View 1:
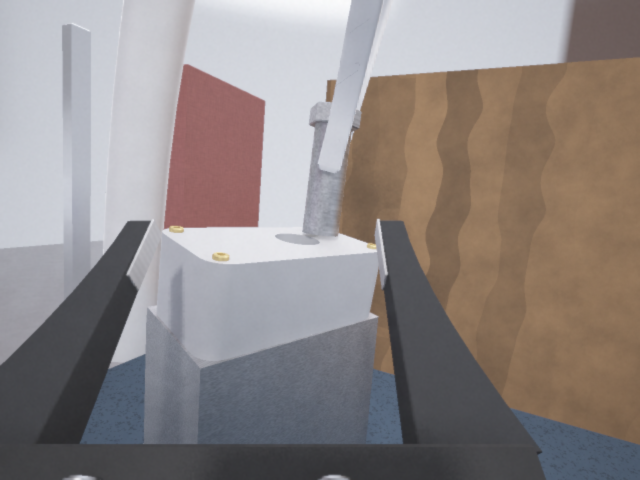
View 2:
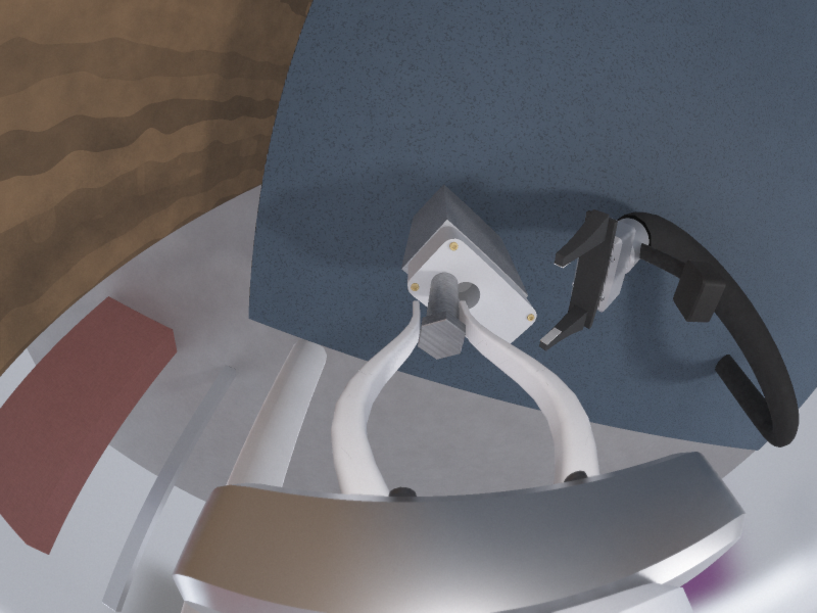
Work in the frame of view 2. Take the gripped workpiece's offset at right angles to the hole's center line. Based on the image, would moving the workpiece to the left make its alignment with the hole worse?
Yes
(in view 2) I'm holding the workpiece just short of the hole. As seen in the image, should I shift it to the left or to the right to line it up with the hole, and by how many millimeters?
To the right, 10.2 mm
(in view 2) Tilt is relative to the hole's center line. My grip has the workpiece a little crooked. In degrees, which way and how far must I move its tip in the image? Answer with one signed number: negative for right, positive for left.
7°
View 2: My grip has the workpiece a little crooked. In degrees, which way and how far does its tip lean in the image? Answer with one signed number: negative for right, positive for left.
-7°
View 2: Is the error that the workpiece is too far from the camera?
No
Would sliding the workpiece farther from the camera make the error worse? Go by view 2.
No
